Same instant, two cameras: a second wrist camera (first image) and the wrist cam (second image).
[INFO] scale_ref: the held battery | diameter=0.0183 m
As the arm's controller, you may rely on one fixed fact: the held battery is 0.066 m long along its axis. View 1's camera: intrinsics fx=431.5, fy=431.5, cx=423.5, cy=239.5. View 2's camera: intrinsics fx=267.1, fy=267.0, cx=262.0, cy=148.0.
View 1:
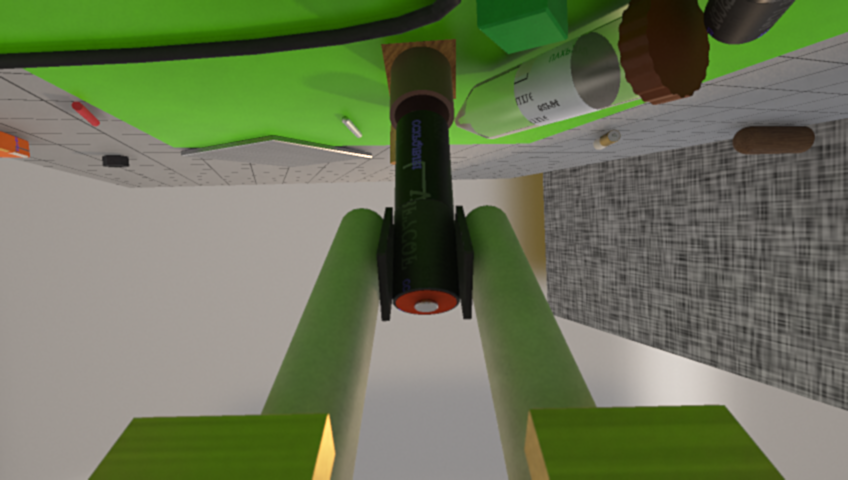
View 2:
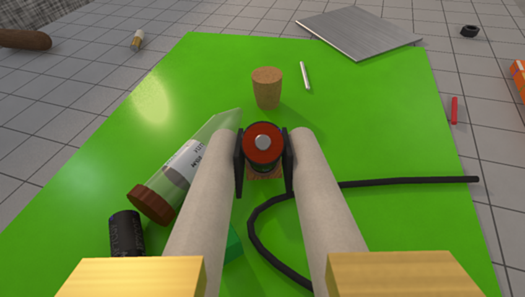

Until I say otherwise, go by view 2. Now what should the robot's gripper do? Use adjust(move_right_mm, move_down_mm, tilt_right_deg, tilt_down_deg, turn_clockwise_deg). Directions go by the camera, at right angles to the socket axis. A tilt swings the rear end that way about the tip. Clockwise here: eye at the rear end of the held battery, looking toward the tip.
adjust(0.0, 0.0, 0, 0, 0)
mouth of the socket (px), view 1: (422, 116)
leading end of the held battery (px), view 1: (422, 129)
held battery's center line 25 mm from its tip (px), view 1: (423, 186)
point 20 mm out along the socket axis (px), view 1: (422, 159)
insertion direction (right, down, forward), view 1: [-0.02, -0.85, 0.52]
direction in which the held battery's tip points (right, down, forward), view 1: [-0.02, -0.85, 0.52]
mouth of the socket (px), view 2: (263, 158)
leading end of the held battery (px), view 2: (263, 157)
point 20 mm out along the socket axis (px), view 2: (263, 155)
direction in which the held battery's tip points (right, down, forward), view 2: [0.00, 0.13, 0.99]
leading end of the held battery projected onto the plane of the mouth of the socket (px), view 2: (263, 158)
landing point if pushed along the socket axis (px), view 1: (422, 116)
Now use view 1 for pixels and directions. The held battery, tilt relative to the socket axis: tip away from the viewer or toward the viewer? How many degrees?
0°
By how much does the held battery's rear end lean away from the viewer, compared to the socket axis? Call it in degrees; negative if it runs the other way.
0
